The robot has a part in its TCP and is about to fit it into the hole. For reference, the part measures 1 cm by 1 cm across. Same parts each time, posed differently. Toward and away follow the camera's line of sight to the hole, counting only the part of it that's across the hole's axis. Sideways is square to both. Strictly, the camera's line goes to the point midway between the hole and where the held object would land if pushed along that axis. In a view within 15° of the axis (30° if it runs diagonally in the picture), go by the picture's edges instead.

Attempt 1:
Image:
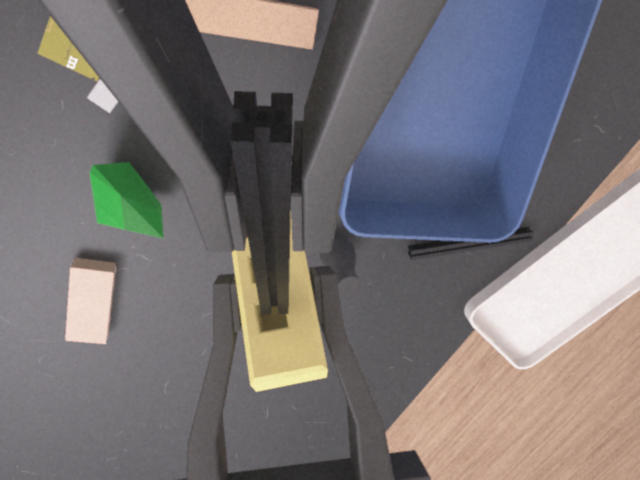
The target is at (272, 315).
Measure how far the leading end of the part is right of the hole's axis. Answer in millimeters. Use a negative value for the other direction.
1

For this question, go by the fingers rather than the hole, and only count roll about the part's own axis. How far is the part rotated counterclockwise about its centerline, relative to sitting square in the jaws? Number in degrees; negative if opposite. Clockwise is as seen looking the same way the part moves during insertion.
1

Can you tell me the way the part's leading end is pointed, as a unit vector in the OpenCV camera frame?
[-0.07, 0.39, 0.92]

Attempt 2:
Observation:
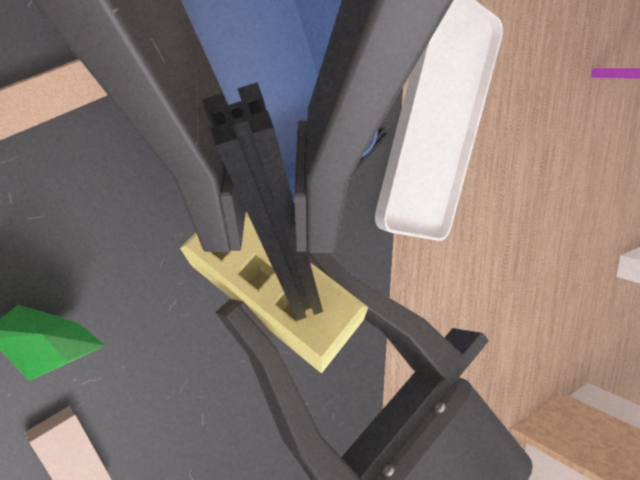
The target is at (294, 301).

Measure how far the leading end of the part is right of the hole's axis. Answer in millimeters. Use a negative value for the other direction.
5

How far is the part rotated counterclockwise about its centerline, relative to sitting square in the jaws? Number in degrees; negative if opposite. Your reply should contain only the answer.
19

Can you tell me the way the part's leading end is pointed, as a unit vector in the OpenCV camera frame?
[0.06, 0.40, 0.91]

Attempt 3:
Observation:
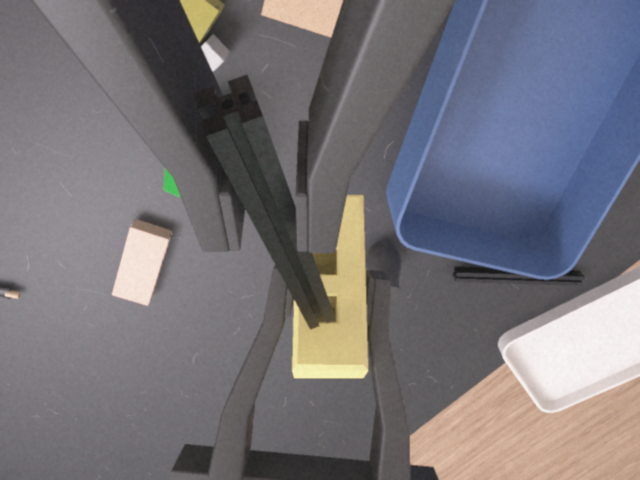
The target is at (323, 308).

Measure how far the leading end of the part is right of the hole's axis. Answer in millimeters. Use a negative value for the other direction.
-2

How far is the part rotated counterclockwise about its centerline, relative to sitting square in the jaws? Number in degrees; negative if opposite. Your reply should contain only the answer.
19

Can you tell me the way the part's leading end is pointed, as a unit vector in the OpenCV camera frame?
[0.12, 0.44, 0.89]

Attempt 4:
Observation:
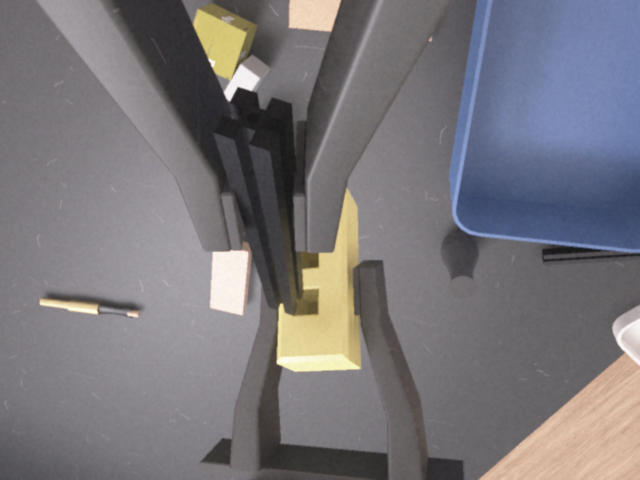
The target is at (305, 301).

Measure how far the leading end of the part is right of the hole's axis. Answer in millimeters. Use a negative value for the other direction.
-3

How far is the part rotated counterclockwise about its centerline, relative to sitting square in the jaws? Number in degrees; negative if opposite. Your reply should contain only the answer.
-20

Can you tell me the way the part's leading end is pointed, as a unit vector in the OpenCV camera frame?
[-0.02, 0.38, 0.92]

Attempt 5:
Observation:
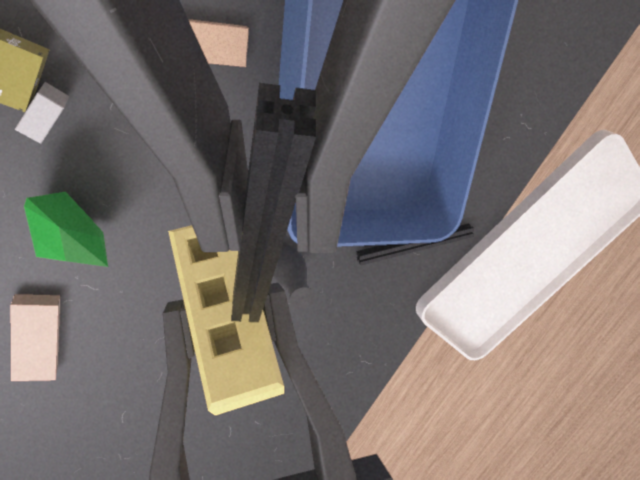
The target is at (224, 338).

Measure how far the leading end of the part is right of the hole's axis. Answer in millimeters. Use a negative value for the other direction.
8

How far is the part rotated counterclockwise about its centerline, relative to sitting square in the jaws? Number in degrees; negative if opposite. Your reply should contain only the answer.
0

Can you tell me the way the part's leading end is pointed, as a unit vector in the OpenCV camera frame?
[-0.20, 0.42, 0.88]

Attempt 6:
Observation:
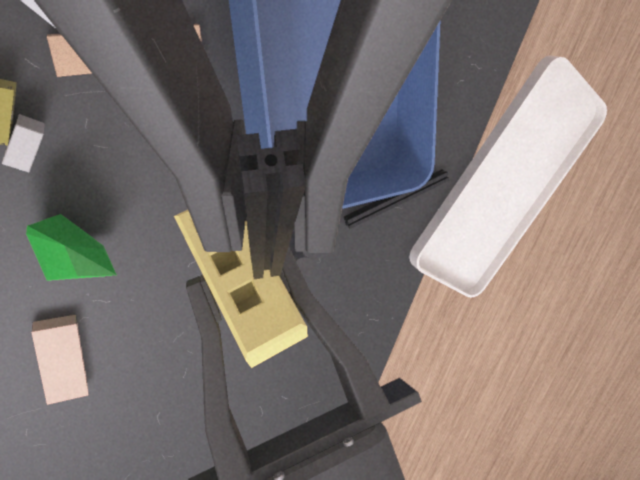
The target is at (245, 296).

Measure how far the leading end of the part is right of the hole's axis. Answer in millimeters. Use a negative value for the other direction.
11

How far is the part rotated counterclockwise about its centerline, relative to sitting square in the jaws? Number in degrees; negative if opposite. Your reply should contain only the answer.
10

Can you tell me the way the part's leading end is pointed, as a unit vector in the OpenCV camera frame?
[-0.12, 0.21, 0.97]

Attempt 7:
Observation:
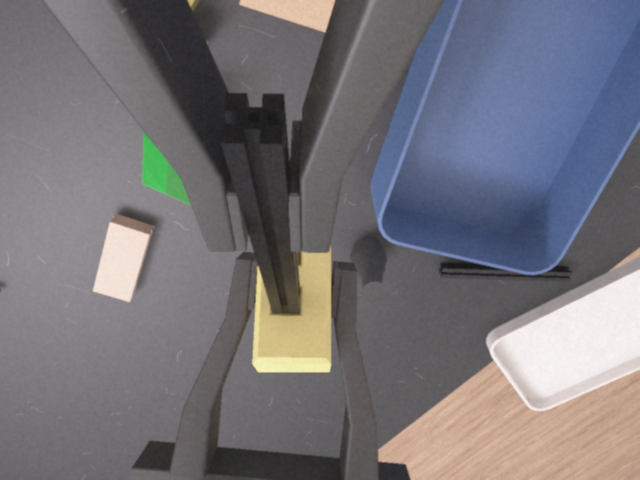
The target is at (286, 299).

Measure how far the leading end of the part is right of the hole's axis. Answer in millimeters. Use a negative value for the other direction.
0

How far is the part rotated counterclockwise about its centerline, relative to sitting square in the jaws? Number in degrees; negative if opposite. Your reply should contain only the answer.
0

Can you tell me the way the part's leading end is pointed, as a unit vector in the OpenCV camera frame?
[-0.02, 0.38, 0.92]

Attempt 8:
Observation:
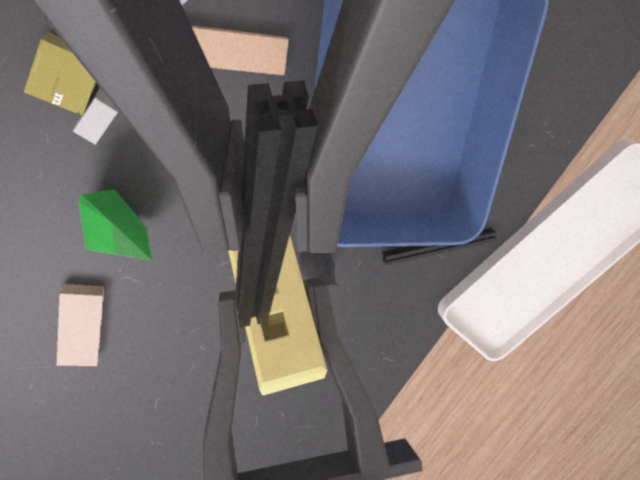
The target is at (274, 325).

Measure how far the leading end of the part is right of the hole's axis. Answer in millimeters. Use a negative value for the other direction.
-7

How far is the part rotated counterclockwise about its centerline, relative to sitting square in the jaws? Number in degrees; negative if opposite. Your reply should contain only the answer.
15

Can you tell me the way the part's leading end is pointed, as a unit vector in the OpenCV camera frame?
[-0.17, 0.44, 0.88]
